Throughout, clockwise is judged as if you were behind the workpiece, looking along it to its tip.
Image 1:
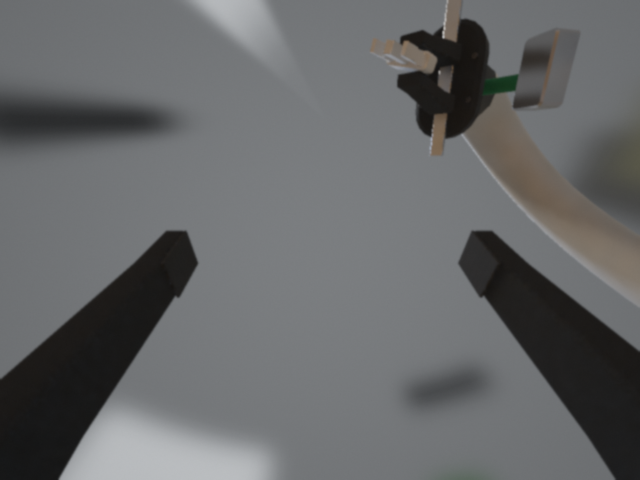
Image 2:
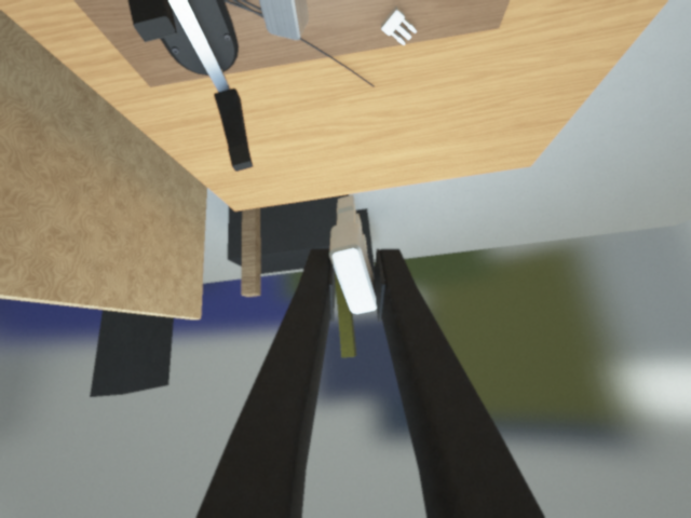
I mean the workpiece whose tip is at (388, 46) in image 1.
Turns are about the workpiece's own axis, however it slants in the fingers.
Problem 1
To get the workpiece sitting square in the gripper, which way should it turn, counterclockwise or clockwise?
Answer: clockwise

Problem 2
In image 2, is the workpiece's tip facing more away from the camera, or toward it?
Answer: away

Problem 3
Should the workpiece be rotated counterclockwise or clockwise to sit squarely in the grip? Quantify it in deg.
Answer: clockwise, 16 degrees
